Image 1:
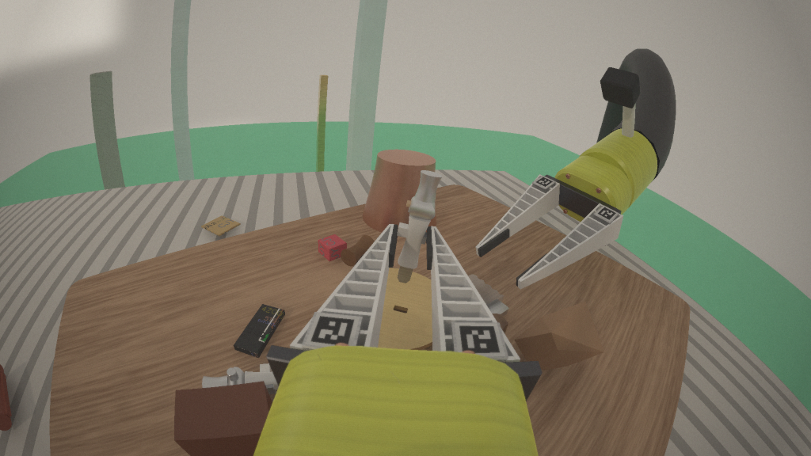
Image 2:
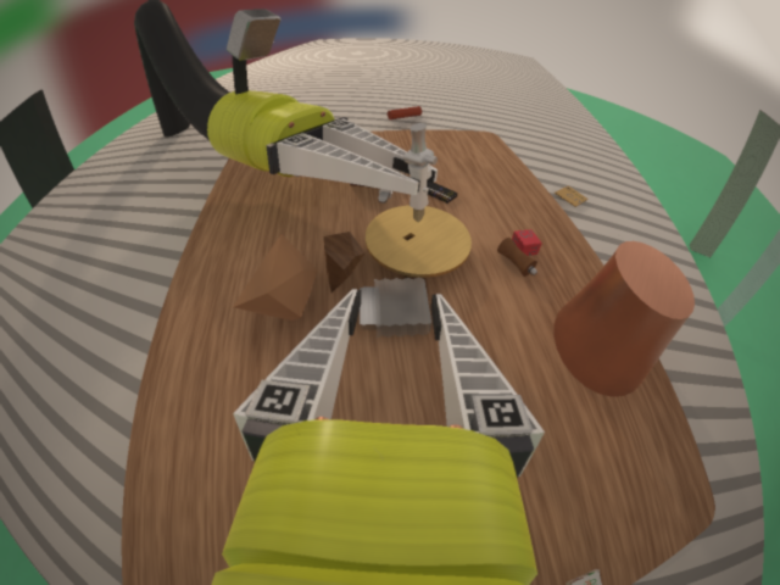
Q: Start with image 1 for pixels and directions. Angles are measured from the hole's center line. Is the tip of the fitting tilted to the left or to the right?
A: The tip is tilted to the left.

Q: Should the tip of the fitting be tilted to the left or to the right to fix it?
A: The tip should be tilted to the right.

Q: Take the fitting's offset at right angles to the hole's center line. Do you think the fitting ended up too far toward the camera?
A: No

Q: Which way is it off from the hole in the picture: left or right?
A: Left
